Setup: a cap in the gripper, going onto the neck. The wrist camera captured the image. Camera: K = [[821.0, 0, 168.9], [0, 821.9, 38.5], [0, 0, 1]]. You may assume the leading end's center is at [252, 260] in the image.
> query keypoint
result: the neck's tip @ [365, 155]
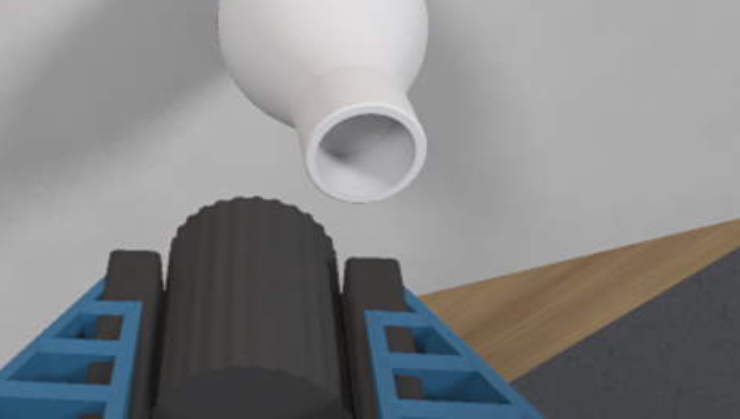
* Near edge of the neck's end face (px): [356, 105]
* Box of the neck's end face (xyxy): [304, 103, 427, 204]
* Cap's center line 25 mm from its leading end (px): [251, 415]
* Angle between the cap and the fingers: 4 deg
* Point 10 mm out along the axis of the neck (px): [381, 200]
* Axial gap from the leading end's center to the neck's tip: 6.5 mm
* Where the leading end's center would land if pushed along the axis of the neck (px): [248, 229]
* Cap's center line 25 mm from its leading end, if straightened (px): [269, 409]
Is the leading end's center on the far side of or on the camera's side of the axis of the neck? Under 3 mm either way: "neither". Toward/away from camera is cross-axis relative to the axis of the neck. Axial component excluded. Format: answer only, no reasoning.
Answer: Far side
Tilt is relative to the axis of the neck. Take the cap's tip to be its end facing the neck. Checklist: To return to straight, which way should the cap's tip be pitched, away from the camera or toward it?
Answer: The tip should be pitched 2° away from the camera.
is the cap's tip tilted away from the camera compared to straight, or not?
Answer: no
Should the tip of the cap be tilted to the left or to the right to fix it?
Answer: The tip should be tilted to the left.
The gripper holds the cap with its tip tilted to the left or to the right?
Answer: The tip is tilted to the right.
